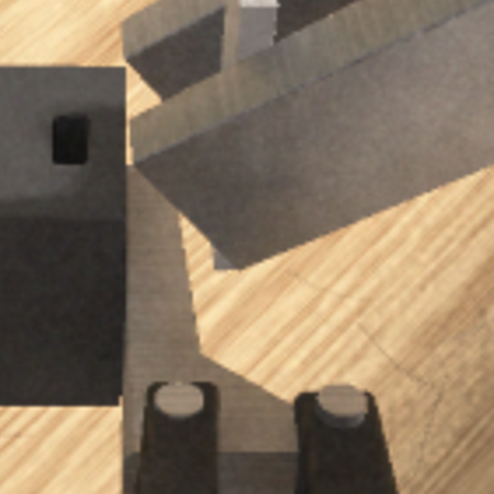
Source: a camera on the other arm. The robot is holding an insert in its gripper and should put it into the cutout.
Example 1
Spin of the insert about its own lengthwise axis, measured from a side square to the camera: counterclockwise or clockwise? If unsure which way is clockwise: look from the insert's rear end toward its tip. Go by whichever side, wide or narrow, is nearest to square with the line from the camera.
Counterclockwise
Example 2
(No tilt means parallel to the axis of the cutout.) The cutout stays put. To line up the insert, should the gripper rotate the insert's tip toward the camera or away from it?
Rotate the tip 7.6° toward the camera.
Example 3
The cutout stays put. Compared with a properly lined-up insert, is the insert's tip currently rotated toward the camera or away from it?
The tip is rotated 7.6° away from the camera.
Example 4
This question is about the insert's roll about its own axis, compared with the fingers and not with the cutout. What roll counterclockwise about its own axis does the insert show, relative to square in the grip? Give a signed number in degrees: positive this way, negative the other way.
0.0
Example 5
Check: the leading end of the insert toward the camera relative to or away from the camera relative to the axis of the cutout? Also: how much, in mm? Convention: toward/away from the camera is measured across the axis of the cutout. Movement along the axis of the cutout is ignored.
Toward, 17.6 mm
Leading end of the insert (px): [225, 240]
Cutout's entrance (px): [69, 137]
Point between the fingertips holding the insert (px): [179, 144]
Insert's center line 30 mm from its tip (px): [249, 15]
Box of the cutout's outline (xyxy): [48, 114, 89, 162]
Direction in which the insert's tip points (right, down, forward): [-0.06, 0.76, 0.65]
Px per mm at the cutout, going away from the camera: 5.4
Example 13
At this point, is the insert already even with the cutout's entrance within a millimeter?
Yes
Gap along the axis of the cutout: 0.7 mm
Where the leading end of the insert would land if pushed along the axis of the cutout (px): [225, 245]
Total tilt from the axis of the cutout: 7.6°
